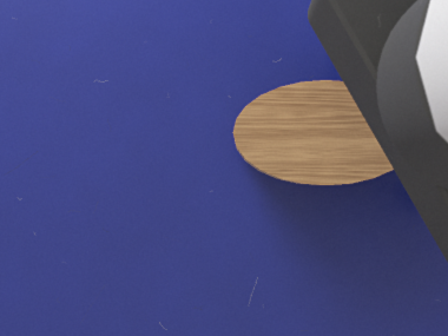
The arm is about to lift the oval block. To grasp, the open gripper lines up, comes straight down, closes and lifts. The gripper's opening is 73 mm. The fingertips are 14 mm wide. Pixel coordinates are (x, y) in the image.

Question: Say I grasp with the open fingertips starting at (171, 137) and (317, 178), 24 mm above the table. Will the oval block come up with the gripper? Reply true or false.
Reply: false
